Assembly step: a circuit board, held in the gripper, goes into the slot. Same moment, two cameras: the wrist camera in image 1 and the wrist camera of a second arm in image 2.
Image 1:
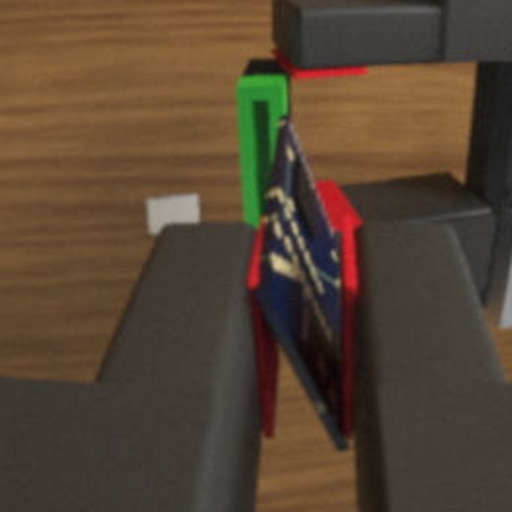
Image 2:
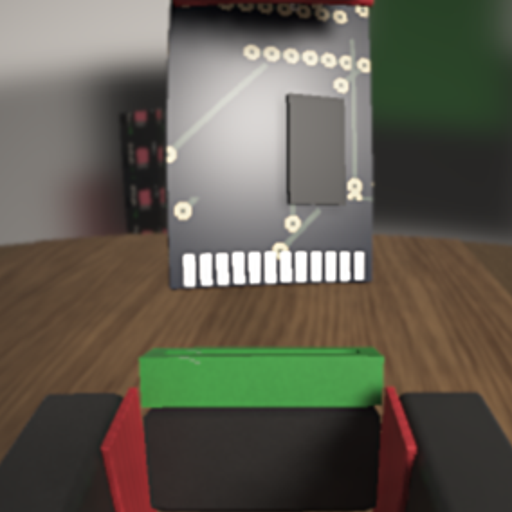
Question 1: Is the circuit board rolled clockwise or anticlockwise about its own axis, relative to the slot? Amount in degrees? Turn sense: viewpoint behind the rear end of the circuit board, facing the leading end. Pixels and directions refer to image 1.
anticlockwise, 19°
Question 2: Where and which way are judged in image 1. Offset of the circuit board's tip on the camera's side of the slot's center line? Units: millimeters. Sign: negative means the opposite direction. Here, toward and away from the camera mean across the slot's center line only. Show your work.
Image 1: leading end at (308, 178), slot at (263, 167)
Image 2: leading end at (275, 284), slot at (261, 351)
Let g be the gap along the axis, d the offset away from image 1's camera, and s the offset to the right in image 1
s ≈ 8.8 mm
In image 1 it looks 0.2 mm out along the axis: 0.41 g + 0.91 d - 0.08 s = 0.2
In image 2 it looks 8.3 mm out along the axis: 0.99 g + 0.03 d - 0.15 s = 8.3
Solving: g = 9.8 mm, d = -3.4 mm
Final answer: +3.4
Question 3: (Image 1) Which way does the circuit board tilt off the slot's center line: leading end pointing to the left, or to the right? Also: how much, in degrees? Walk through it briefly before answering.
Leading end at (308, 178)
50 mm back along its center line: (307, 373)
If it were straight, that would be at (299, 367)
The difference has a component of 8.0 px to the right
At about 8.84 px/mm, that's 8.0 / 8.84 = 0.9 mm
Its rear end leans asin(0.9 / 50) = 1° that way, so its leading end points to the left
Final answer: left, 1°
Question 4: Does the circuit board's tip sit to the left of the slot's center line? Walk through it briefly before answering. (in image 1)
Leading end at (308, 178), slot at (263, 167)
Gap along the axis ≈ 9.9 mm
Pushed straight in, it lands at (309, 157)
Its miss has a component of 44.7 px to the right
Scale that way ≈ 5.07 px/mm
Offset = 44.7 / 5.07 = 8.8 mm
Final answer: no
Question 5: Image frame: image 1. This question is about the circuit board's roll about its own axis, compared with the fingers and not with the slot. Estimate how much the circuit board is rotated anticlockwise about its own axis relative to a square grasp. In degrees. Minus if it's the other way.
+19
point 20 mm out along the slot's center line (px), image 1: (252, 215)
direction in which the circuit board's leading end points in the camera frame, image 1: [-0.07, -0.52, 0.85]
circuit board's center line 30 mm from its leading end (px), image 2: (273, 54)
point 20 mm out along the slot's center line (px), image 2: (261, 211)
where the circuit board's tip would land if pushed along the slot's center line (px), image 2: (275, 362)
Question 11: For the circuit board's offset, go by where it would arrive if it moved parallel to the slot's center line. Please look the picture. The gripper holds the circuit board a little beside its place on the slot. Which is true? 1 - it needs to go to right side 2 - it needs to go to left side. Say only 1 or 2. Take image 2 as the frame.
2
